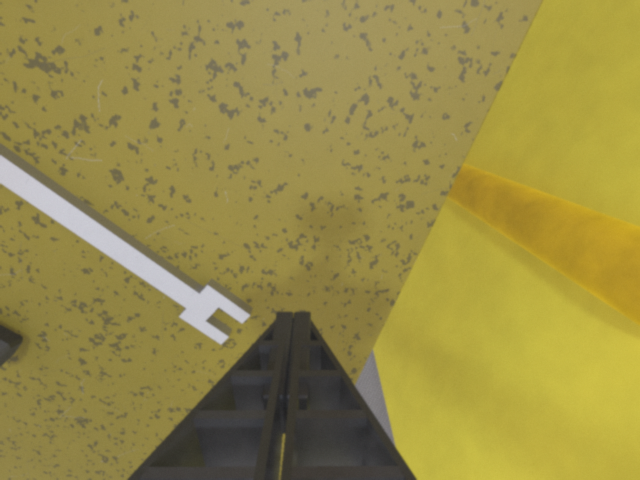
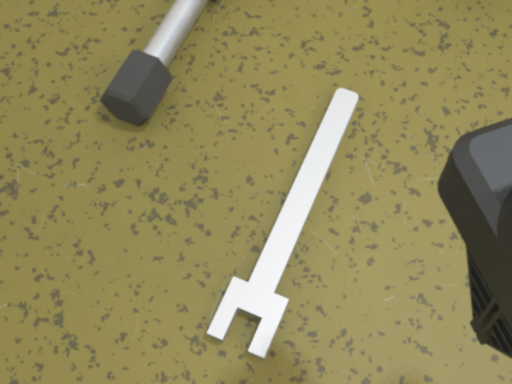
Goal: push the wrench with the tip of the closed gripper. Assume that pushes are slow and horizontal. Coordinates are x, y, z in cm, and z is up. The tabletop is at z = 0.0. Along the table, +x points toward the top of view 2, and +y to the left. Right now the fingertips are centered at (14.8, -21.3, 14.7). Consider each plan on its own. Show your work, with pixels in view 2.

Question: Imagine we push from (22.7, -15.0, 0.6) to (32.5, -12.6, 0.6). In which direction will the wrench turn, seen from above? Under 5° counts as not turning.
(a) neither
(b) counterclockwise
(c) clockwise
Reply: Center of mass: (292, 219)
Path: (319, 272) to (283, 155)
Looking along the push, its line passes 0.8 cm right of the center of mass.
Pushing on the right turns it counterclockwise.
Answer: b

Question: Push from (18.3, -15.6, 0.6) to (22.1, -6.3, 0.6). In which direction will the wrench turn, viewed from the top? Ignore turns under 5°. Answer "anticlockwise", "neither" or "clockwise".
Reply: Center of mass: (292, 219)
Path: (329, 332) to (198, 280)
Looking along the push, its line passes 7.1 cm left of the center of mass.
Pushing on the left turns it clockwise.
Answer: clockwise

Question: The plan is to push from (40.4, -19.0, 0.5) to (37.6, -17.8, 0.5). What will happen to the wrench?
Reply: Center of mass: (292, 219)
Path: (356, 75) to (344, 103)
The line of the push goes through the center of mass.
That leaves almost no lever to turn it.
Answer: It slides along with almost no turn.

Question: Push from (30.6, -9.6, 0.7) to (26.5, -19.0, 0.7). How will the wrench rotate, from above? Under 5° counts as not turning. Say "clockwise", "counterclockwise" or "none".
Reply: Center of mass: (292, 219)
Path: (244, 175) to (370, 224)
Looking along the push, its line passes 1.9 cm left of the center of mass.
Pushing on the left turns it clockwise.
Answer: clockwise
